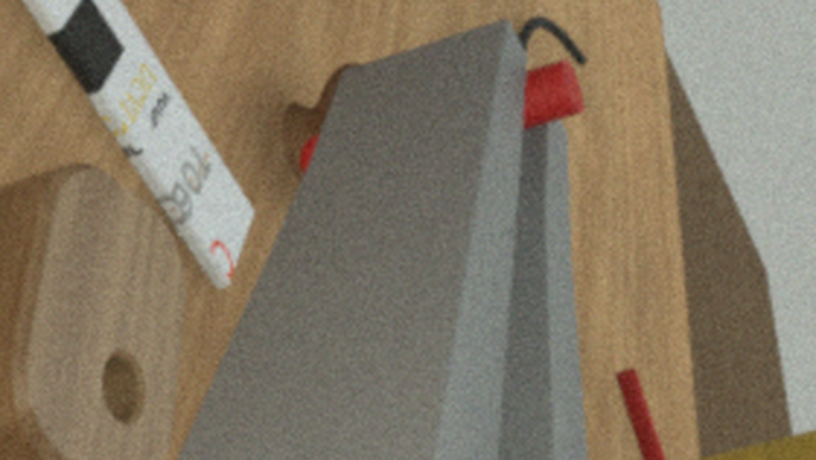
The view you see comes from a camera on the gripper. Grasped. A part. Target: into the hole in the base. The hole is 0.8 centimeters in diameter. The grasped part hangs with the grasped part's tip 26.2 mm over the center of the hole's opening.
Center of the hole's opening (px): x=124, y=386
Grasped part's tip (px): x=303, y=166
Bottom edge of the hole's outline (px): x=131, y=418
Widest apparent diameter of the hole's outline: 65 px
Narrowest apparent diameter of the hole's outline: 37 px
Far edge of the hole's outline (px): x=141, y=380
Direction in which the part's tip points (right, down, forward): [-0.90, 0.32, 0.30]
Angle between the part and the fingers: 90.0°
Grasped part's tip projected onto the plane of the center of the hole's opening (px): x=139, y=214
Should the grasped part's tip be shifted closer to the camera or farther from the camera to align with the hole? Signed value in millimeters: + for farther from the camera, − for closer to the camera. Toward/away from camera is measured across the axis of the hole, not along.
-11.5
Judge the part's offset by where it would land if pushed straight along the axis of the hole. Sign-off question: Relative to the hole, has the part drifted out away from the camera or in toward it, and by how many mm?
Out away from the camera, 11.5 mm
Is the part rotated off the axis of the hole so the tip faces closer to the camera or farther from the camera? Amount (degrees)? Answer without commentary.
Closer, 0.1°
